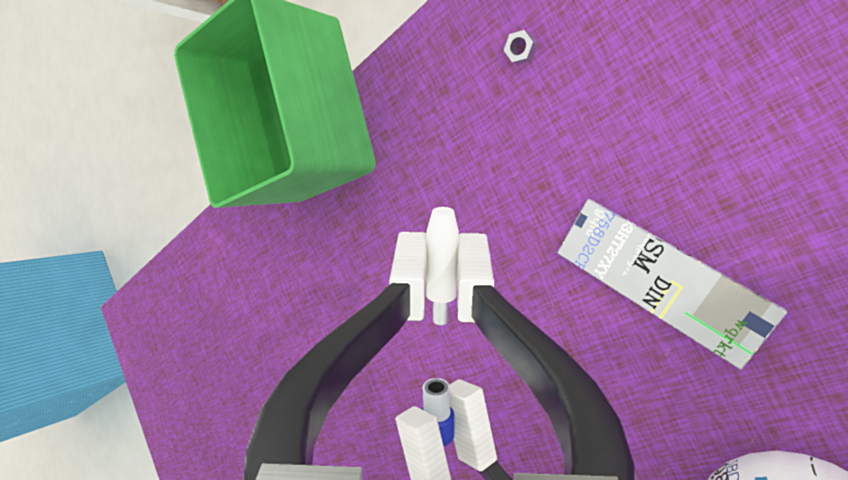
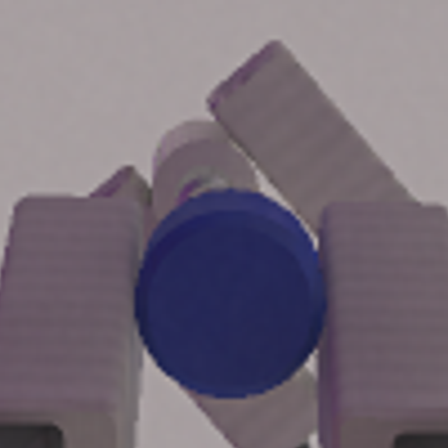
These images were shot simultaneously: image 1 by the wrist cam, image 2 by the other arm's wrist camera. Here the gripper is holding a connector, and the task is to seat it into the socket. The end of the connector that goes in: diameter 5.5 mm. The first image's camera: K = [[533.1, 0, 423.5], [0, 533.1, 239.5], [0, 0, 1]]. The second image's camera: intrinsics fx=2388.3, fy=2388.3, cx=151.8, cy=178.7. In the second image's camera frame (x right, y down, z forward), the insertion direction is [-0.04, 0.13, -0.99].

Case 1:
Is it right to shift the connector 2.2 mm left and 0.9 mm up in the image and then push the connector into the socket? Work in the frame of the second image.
Not yet. That move goes the wrong way. Shift the connector 2.2 mm right and 0.9 mm up in the image. Then guide it straight in.
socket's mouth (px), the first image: (436, 387)
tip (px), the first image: (440, 322)
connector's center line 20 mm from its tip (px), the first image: (441, 271)
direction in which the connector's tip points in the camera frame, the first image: [0.00, 0.90, 0.43]
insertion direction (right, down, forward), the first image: [0.04, 0.90, 0.43]
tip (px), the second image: (207, 207)
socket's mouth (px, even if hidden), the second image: (231, 249)
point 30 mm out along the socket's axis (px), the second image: (232, 194)
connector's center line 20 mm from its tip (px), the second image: (203, 182)
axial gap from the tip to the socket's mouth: 27.9 mm
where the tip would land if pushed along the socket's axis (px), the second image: (203, 260)
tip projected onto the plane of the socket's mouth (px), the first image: (442, 386)
